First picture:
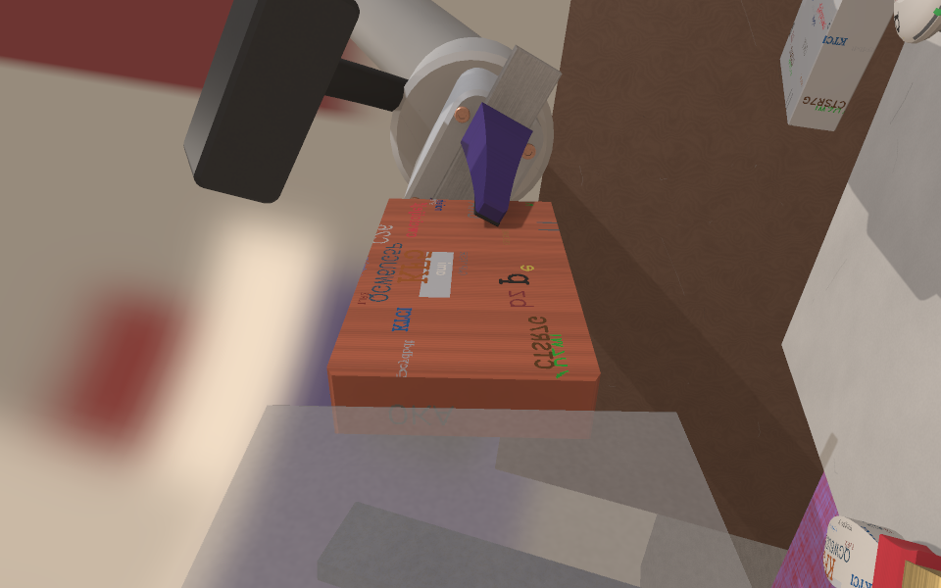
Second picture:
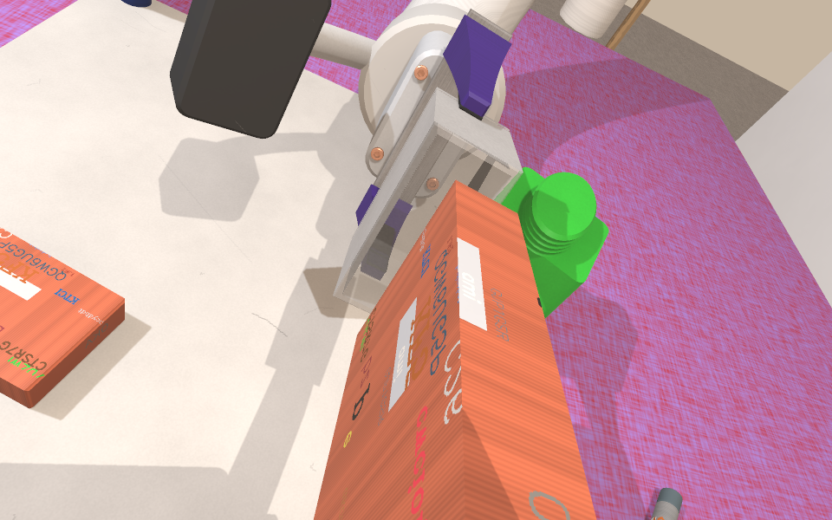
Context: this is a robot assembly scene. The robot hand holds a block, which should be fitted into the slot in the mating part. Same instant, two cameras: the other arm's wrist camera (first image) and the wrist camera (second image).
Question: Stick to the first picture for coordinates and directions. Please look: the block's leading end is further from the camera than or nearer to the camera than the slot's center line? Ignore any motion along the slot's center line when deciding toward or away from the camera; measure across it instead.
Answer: further
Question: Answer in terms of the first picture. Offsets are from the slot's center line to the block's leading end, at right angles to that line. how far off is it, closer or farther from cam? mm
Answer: farther, 2.6 mm
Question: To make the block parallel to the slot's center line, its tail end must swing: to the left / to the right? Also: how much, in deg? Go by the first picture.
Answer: 0°
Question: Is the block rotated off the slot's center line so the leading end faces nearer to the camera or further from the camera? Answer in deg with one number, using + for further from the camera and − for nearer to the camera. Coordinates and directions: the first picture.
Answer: 0
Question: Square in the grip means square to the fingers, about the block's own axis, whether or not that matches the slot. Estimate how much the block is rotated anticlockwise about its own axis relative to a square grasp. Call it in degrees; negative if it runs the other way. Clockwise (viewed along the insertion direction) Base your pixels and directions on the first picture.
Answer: -28
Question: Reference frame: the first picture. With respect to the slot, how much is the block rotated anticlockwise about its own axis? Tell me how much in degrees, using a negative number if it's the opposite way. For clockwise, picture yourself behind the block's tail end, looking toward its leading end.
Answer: 0
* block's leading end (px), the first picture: (462,408)
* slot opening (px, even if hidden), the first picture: (470,470)
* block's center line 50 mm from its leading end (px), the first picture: (468,266)
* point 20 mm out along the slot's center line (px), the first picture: (472,379)
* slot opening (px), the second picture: (420,239)
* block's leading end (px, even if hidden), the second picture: (431,276)
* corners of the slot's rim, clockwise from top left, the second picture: (437,134), (511,176), (406,325), (342,294)
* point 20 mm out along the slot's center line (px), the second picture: (415,287)
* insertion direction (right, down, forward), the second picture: [0.05, -0.51, 0.86]
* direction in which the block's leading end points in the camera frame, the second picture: [0.05, -0.51, 0.86]
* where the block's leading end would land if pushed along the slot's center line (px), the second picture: (433,240)
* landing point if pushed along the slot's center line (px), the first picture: (460,484)
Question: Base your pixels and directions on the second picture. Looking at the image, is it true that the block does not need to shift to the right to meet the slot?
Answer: Yes
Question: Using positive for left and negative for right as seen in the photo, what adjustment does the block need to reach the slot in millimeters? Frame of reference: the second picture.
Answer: +3.0 mm
